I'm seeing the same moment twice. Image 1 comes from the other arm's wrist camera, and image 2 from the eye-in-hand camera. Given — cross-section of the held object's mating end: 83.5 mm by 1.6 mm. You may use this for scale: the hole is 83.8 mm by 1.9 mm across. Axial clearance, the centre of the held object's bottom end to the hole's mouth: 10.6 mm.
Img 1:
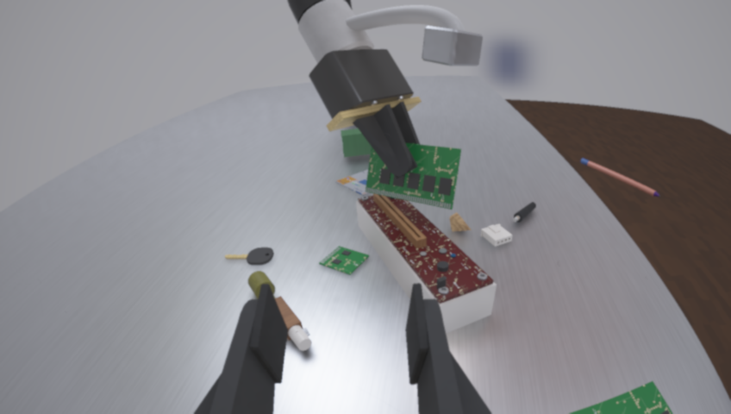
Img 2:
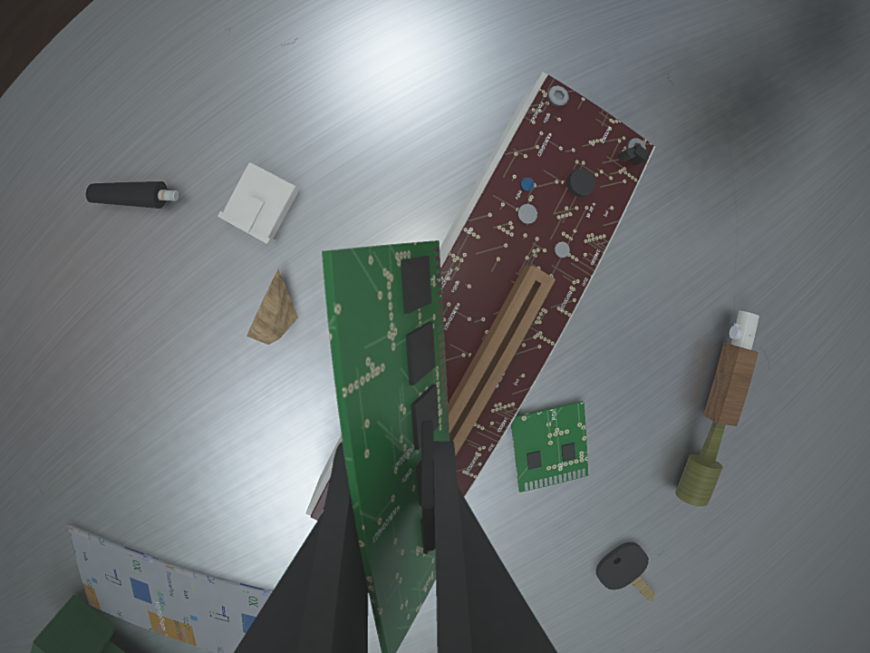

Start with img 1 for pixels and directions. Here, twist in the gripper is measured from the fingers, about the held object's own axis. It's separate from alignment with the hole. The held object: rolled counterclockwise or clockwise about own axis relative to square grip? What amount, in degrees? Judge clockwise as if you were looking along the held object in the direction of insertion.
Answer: counterclockwise, 2.6°
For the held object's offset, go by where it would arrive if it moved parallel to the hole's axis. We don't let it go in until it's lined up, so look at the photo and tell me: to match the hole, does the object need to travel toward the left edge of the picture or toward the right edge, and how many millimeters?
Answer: Toward the left edge, 7.7 mm
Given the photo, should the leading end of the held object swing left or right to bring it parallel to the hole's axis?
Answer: right
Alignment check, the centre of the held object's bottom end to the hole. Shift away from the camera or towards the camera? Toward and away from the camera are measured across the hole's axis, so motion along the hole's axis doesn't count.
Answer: towards
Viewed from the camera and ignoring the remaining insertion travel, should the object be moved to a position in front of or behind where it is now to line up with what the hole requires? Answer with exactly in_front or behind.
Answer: in_front
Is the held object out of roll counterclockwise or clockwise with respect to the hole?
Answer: counterclockwise
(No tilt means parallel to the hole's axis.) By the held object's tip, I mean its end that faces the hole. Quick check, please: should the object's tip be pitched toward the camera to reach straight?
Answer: No
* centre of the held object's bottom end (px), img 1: (405, 200)
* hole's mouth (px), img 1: (396, 212)
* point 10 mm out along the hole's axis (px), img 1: (396, 201)
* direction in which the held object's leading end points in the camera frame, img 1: [-0.13, 0.98, 0.13]
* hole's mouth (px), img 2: (463, 416)
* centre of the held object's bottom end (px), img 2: (445, 411)
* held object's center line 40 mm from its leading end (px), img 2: (372, 496)
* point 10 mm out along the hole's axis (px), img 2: (468, 429)
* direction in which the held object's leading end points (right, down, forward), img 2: [0.33, -0.21, 0.92]
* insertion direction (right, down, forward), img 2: [-0.06, -0.14, 0.99]
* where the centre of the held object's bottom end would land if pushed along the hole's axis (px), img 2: (442, 398)
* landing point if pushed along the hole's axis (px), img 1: (405, 211)
